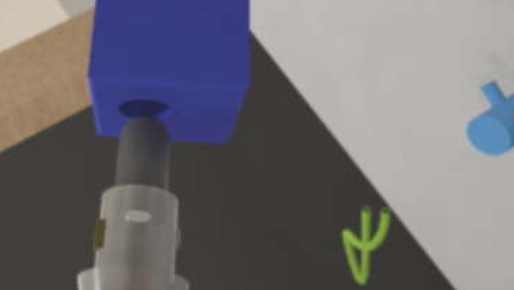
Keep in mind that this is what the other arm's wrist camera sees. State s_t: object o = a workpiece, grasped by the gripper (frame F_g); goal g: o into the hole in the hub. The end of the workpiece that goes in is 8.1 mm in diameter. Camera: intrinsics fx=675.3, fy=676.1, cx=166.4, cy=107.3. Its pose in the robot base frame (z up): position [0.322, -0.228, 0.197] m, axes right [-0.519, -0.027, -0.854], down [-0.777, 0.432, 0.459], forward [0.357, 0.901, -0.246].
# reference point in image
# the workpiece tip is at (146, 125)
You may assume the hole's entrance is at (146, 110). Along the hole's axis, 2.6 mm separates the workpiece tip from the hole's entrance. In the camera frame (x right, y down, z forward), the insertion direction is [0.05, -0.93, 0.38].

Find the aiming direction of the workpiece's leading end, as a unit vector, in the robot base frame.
[0.82, 0.07, -0.57]
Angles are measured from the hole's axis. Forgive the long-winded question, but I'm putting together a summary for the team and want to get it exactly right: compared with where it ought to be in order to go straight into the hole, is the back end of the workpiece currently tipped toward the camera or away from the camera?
Toward
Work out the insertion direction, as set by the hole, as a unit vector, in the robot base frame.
[0.82, -0.06, -0.56]
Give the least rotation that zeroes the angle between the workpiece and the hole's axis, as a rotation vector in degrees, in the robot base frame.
[-4, 0, -6]
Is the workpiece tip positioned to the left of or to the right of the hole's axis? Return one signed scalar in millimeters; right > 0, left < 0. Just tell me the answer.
0
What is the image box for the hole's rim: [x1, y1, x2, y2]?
[118, 99, 173, 120]
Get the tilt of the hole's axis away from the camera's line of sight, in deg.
68.3°
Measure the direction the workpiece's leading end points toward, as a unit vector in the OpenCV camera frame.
[0.06, -0.87, 0.49]
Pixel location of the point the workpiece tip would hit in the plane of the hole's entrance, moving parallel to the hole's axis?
(147, 110)
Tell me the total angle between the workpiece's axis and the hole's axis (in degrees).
7.5°
